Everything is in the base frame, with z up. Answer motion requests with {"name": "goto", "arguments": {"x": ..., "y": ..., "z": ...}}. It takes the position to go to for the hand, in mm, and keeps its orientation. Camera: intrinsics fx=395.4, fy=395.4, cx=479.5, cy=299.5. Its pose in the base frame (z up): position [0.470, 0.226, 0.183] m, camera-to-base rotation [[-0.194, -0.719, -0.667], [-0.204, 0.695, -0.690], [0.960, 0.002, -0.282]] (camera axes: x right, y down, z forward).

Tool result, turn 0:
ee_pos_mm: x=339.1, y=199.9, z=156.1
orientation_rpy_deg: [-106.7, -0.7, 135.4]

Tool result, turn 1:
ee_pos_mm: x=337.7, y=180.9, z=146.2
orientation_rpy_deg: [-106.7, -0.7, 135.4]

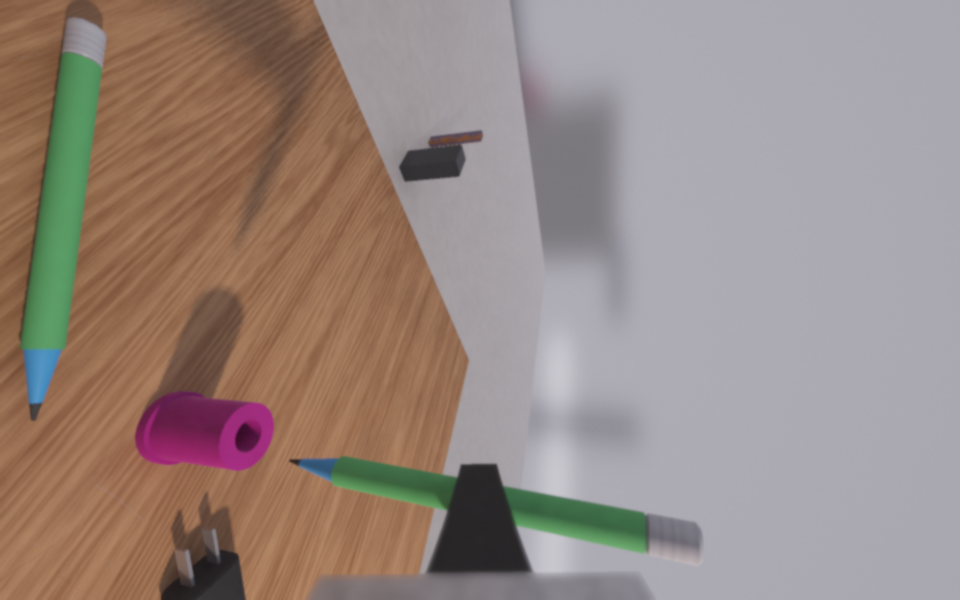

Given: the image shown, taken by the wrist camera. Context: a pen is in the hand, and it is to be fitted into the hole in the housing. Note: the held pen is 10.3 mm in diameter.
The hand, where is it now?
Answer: x=337.7, y=180.9, z=146.2
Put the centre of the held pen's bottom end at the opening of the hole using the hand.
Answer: {"name": "goto", "arguments": {"x": 335.7, "y": 172.6, "z": 118.6}}
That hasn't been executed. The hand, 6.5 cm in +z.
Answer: {"name": "goto", "arguments": {"x": 337.7, "y": 180.9, "z": 211.2}}
